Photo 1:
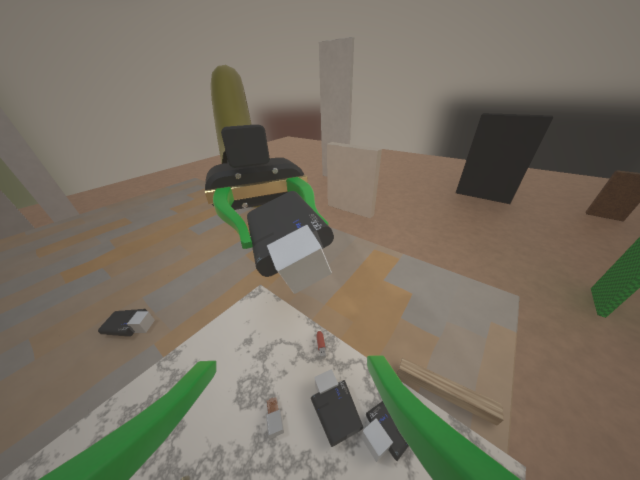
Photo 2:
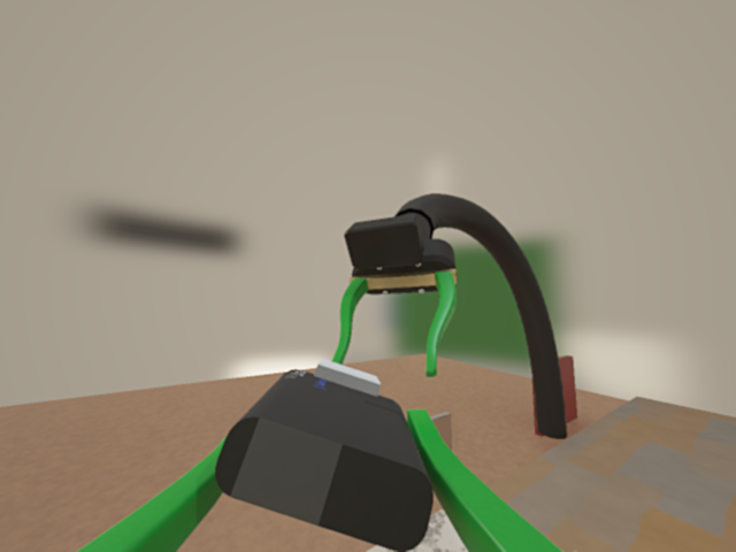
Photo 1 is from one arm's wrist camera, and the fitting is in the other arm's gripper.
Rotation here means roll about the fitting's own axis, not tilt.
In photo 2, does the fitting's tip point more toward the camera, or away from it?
away

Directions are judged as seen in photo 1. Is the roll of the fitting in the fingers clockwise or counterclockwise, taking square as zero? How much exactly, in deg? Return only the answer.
counterclockwise, 19°

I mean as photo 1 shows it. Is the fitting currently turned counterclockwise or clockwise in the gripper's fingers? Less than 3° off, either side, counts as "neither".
counterclockwise

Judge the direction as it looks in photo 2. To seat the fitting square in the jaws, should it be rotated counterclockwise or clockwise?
counterclockwise
